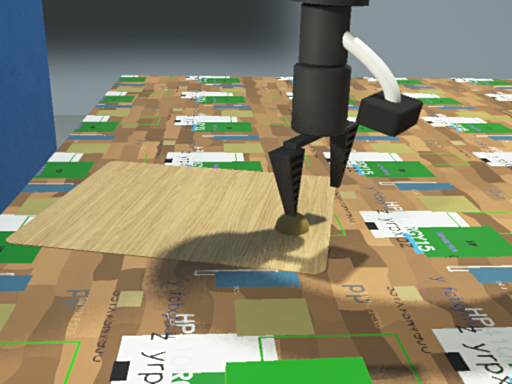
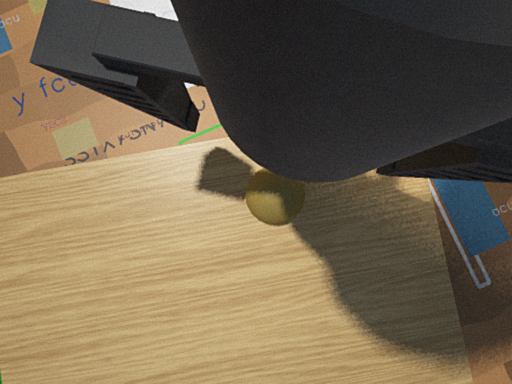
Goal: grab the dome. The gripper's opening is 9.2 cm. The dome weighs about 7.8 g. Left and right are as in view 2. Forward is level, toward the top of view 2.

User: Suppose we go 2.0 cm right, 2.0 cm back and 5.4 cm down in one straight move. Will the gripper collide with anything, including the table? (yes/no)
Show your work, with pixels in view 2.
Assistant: Path of the gripper's tip: (287, 143) to (310, 191)
Height above the table: 3.8 cm to -1.6 cm
After 4.3 cm, a finger hits the table at (380, 189).
Answer: yes
